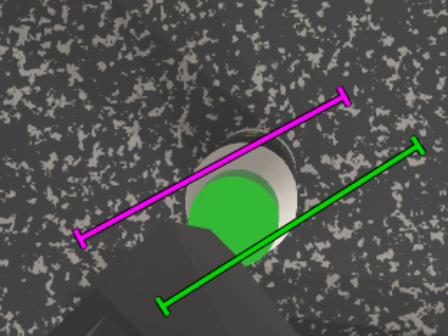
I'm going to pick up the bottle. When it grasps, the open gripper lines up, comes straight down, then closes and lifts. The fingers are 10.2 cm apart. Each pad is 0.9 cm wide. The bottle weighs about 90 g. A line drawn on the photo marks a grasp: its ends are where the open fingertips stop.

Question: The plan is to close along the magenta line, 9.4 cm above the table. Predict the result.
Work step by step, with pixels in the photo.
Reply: Open fingertips: [80, 238] and [343, 96]
Way in: clear.
The fingers overlap it by 2.4 cm from their tips.
They only catch its edge, so the first finger pushes it aside.
Answer: A finger catches its edge, and pushes it aside.
